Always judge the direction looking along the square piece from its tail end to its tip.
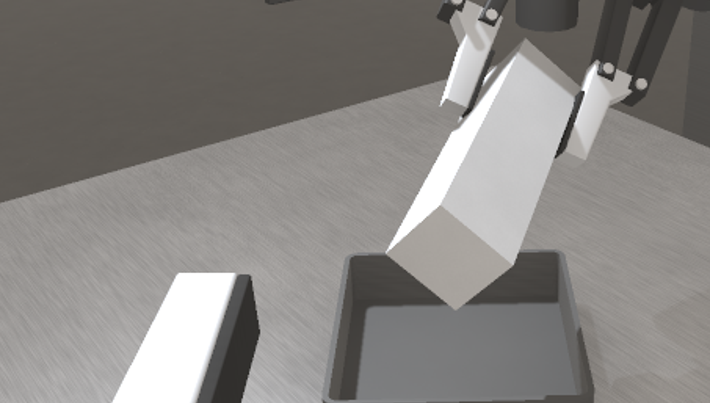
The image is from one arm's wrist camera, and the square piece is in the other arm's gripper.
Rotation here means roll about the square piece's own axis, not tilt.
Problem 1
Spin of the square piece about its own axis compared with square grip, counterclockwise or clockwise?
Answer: counterclockwise
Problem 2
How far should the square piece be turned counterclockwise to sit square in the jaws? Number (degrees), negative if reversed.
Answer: -15
